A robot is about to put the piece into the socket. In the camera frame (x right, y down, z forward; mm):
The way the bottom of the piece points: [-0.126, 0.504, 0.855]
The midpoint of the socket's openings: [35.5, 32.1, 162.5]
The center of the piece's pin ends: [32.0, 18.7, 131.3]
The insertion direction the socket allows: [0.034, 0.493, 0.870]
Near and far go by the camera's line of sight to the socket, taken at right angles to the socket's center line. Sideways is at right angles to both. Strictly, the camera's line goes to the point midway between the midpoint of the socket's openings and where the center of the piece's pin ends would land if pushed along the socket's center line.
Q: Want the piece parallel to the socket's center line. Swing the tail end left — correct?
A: yes
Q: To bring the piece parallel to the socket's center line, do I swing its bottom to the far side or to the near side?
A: far side
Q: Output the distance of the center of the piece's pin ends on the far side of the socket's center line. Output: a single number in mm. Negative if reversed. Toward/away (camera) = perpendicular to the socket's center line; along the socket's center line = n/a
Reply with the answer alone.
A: -4
